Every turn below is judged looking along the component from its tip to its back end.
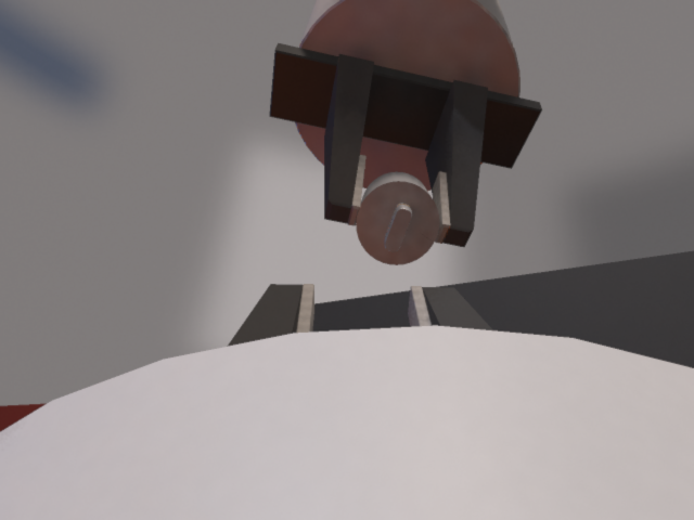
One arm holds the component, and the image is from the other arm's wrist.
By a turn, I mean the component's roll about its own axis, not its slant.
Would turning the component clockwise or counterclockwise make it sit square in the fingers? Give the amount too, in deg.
7 degrees counterclockwise
